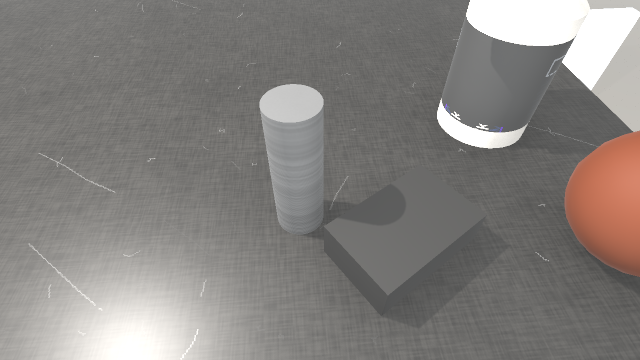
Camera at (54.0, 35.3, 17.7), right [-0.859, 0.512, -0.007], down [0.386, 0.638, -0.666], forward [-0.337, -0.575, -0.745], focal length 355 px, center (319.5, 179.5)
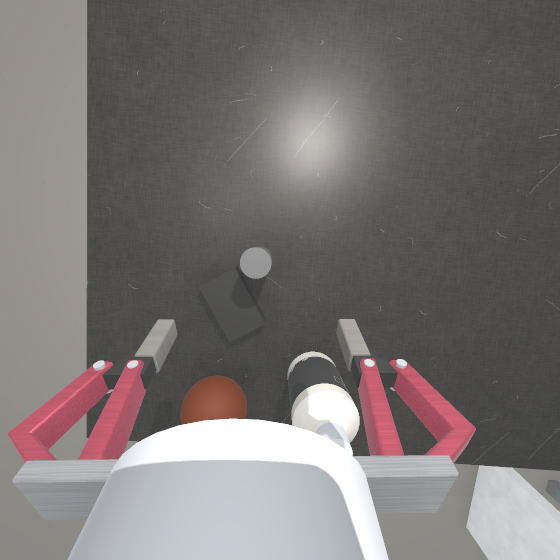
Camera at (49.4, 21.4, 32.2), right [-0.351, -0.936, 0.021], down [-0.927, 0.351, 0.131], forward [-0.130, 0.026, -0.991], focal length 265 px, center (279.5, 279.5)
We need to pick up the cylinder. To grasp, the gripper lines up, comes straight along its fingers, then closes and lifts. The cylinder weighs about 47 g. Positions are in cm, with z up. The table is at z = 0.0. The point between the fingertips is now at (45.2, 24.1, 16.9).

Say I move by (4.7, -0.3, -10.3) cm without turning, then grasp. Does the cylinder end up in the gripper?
Yes

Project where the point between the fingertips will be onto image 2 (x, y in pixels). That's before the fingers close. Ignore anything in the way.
(249, 248)

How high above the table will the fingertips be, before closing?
6.6 cm
